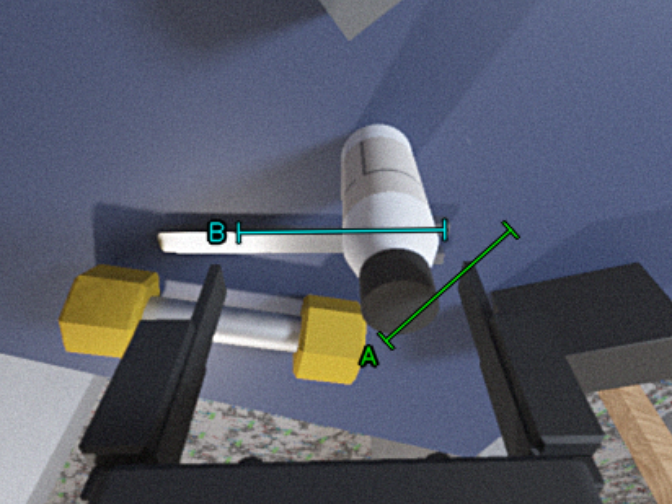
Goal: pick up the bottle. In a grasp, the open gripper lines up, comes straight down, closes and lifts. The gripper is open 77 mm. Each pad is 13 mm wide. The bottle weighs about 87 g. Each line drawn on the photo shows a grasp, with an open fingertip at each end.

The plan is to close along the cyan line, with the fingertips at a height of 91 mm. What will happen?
A finger catches its edge, and pushes it aside.
